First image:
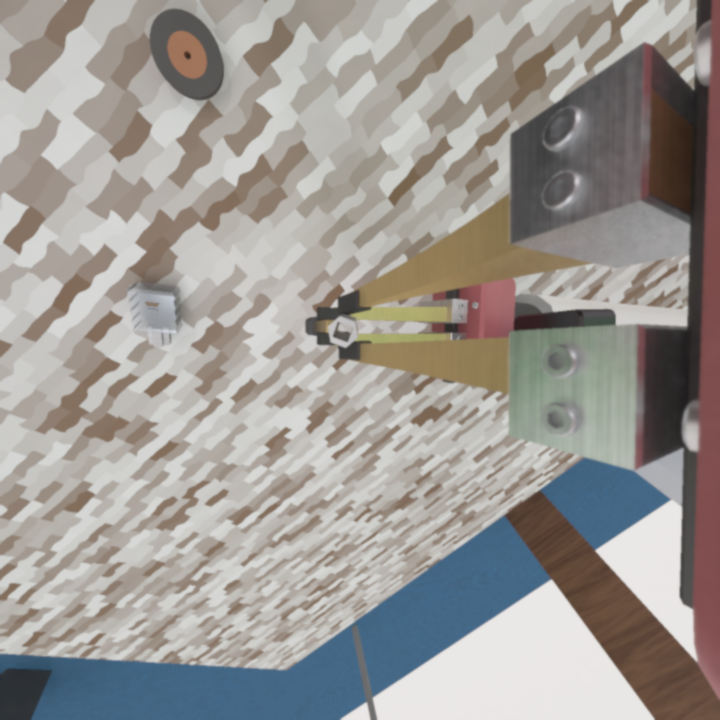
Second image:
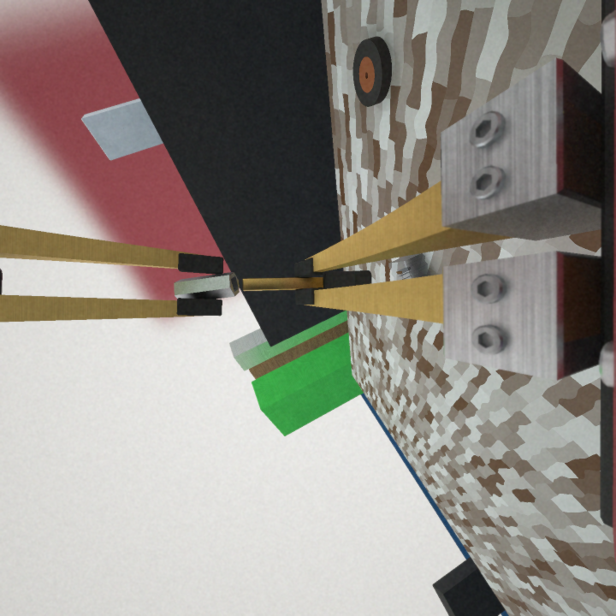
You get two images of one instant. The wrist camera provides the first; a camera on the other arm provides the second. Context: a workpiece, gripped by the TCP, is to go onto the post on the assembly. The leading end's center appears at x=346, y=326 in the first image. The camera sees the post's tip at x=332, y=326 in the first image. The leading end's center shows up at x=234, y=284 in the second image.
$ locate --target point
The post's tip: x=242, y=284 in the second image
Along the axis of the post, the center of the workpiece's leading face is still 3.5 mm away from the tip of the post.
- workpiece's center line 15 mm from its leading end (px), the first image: x=344, y=328
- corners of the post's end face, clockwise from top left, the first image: x=327, y=320, x=338, y=320, x=338, y=331, x=327, y=331
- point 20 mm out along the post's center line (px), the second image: x=202, y=285
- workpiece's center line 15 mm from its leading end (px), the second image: x=206, y=287
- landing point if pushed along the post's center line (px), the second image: x=242, y=283
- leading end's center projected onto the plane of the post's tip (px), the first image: x=344, y=326
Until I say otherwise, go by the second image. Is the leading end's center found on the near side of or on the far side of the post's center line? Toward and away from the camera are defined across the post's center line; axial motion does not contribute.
near side
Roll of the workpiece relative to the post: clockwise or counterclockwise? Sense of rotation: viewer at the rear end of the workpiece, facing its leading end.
clockwise
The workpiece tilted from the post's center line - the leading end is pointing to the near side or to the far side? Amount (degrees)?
16° to the near side
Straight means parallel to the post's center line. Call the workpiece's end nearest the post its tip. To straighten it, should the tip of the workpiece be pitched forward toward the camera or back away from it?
The tip should be pitched back away from the camera.
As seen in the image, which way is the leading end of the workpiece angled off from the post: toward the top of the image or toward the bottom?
top
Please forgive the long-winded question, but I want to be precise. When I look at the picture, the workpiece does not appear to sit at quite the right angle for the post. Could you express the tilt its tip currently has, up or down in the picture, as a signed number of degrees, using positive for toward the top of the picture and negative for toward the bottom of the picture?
+6°
